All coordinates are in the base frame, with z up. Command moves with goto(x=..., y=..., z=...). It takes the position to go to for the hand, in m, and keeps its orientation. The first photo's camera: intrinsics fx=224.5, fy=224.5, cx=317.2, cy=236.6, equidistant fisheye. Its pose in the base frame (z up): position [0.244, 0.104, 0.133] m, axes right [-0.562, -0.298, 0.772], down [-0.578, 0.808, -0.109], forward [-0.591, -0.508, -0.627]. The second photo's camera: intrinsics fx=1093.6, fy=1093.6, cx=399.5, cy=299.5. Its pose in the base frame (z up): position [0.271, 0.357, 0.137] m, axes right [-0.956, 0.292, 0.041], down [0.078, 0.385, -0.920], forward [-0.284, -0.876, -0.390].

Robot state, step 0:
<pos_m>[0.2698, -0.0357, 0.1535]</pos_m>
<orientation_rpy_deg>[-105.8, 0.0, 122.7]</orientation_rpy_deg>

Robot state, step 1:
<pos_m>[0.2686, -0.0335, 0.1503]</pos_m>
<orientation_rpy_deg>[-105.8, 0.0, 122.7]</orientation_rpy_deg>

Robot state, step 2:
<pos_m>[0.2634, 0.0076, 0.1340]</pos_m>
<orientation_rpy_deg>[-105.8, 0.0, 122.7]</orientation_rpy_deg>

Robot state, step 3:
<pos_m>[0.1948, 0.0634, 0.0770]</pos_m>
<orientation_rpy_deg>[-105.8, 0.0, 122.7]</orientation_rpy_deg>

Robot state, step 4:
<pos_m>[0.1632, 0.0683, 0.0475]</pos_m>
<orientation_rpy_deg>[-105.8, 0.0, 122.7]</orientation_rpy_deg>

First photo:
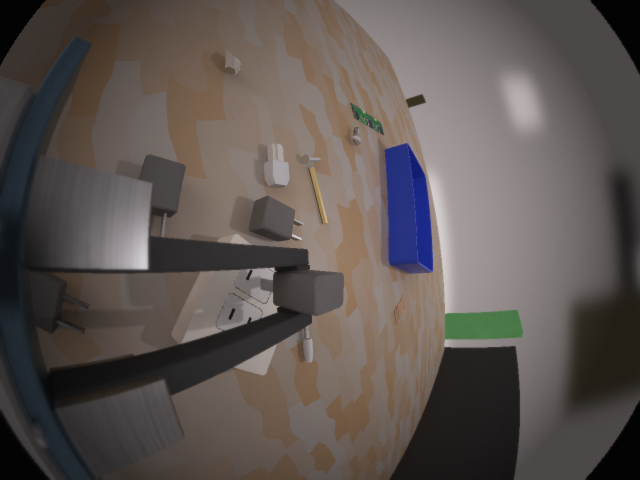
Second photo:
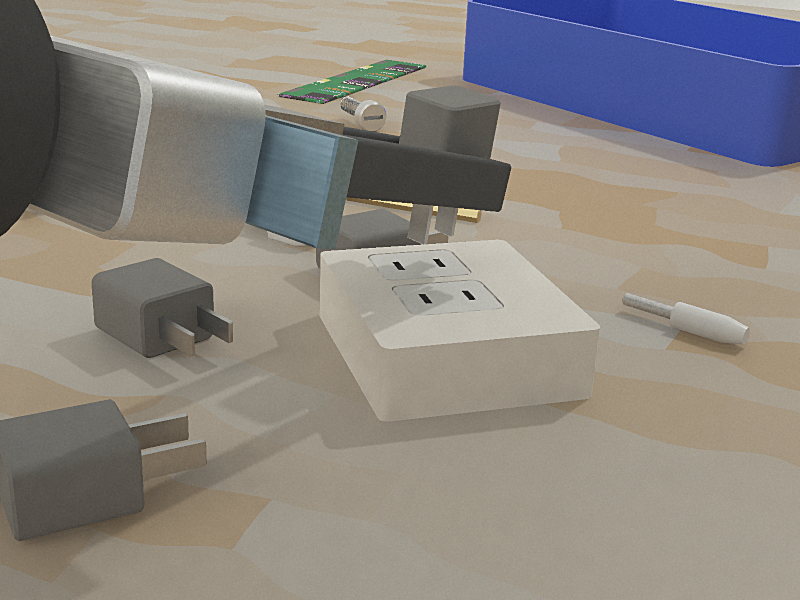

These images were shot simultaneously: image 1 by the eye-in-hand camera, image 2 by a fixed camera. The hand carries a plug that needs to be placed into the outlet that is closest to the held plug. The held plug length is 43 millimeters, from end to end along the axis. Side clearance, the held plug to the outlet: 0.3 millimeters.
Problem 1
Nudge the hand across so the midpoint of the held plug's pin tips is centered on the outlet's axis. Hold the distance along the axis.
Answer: goto(x=0.1665, y=0.0686, z=0.0475)

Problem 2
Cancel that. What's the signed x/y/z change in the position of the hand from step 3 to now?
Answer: [-0.0316, 0.0049, -0.0295]
